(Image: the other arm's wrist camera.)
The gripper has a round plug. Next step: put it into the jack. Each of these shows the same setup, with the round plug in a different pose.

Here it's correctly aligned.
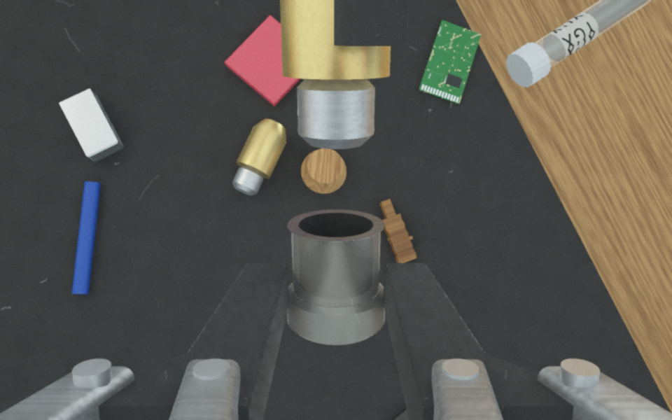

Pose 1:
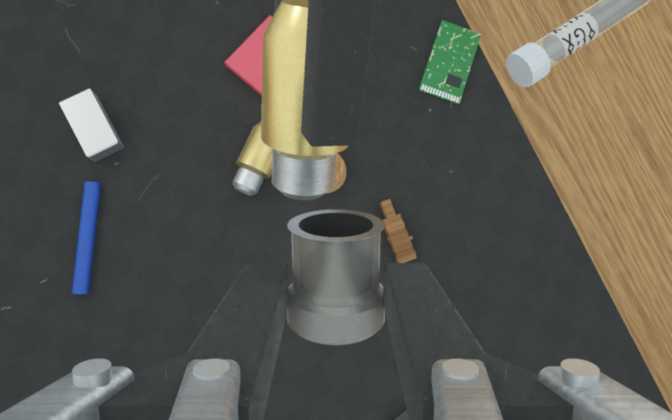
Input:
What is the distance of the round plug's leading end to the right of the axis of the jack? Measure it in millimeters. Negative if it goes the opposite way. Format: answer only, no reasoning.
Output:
-7.9
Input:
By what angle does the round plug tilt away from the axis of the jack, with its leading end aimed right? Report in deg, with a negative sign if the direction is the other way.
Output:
-5
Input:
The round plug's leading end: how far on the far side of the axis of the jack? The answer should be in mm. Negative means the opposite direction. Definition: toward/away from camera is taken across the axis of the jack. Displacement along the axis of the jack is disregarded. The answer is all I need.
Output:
21.9
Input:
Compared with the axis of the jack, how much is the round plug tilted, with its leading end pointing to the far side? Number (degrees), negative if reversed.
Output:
10

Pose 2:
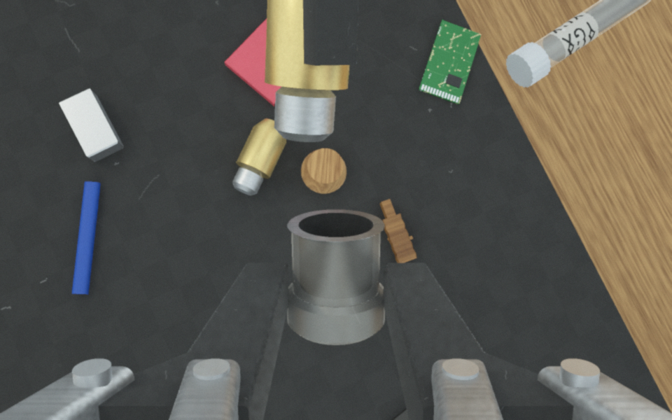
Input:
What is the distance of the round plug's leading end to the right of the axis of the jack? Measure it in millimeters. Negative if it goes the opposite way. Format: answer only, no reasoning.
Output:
-7.7
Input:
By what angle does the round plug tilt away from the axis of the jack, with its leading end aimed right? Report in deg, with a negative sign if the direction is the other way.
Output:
-4
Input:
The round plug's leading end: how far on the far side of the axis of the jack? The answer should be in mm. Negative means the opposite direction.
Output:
32.6
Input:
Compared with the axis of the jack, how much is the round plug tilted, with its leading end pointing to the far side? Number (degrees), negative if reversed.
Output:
0

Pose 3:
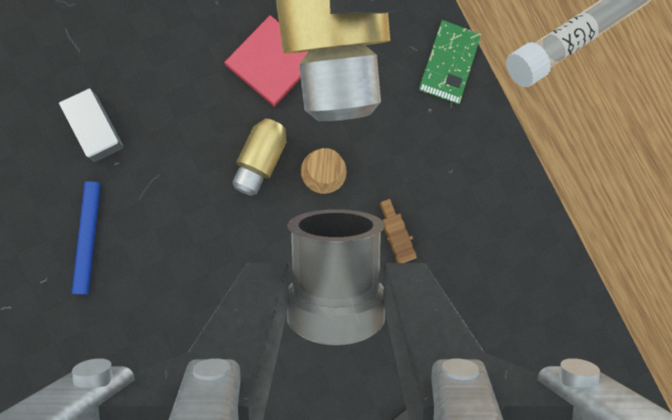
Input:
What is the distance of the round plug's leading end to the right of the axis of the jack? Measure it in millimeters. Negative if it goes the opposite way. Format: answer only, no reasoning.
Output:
1.7
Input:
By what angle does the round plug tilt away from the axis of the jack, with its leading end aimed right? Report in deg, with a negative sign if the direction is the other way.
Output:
6
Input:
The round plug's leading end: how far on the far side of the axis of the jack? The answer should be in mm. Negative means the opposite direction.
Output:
0.6
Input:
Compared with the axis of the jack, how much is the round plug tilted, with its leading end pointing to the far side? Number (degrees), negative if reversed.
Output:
-3

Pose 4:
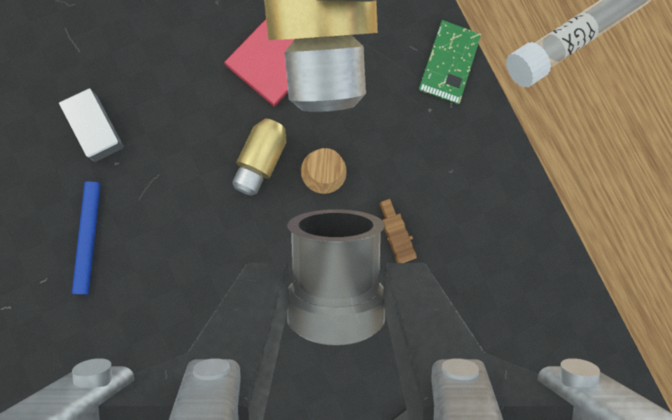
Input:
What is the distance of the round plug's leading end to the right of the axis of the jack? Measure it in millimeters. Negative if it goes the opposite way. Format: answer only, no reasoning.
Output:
-1.6
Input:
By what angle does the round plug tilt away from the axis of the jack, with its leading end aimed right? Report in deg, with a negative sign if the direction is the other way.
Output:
4
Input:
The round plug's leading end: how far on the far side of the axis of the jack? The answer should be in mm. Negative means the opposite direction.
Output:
0.4
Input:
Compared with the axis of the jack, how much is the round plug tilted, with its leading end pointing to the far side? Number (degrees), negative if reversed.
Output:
0

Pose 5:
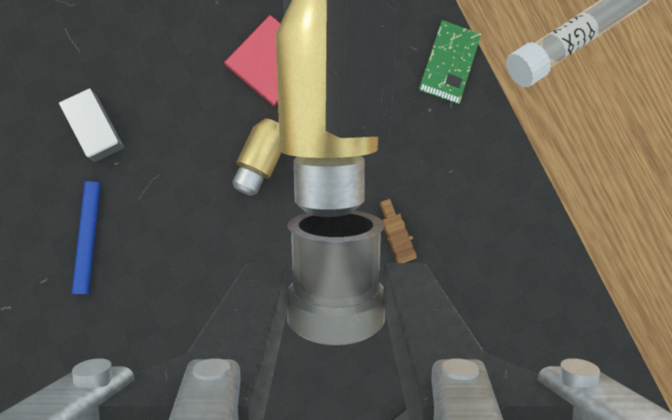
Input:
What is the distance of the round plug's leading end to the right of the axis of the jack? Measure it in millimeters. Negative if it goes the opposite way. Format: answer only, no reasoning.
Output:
-1.4
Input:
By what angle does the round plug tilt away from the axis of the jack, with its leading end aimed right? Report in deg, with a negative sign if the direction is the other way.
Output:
1
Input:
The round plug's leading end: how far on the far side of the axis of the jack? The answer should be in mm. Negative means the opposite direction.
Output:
5.4
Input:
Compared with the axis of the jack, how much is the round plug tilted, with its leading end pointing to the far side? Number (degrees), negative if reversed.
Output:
-2
